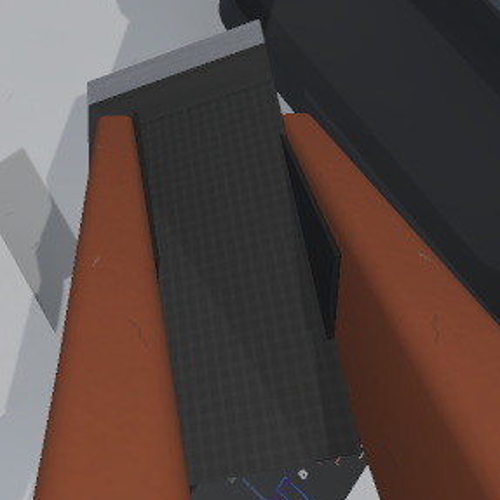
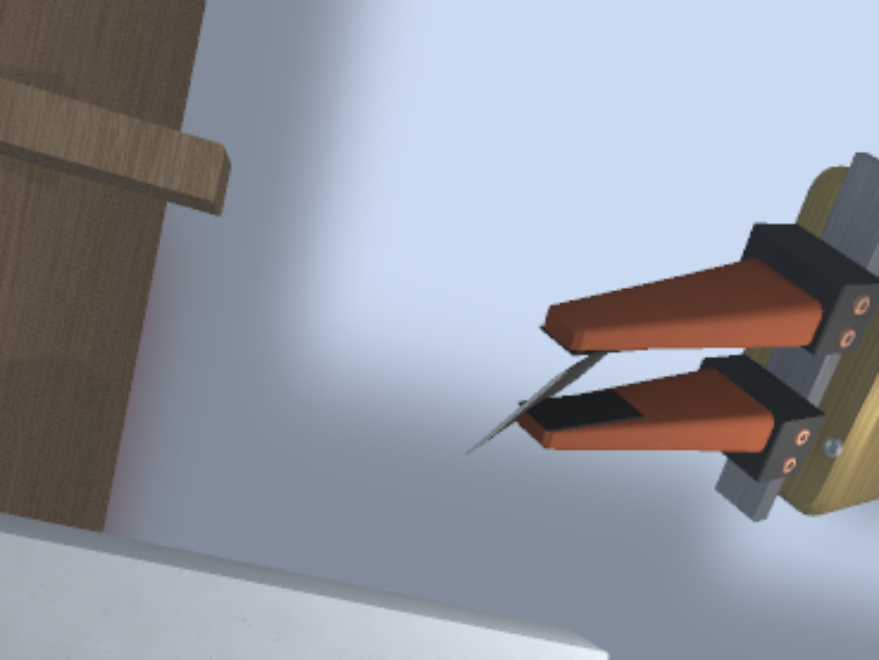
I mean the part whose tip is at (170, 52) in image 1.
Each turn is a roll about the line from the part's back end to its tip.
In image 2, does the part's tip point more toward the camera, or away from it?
Toward
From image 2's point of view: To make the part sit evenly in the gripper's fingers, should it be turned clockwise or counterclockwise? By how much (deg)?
Counterclockwise, 29°
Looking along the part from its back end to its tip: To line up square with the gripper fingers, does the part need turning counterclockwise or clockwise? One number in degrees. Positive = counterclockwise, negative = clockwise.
-29
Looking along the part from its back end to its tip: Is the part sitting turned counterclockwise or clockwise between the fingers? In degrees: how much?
Counterclockwise, 29°
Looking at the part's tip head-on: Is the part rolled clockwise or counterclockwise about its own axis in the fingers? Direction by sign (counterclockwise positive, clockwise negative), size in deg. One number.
-29
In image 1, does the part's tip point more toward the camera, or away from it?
Away
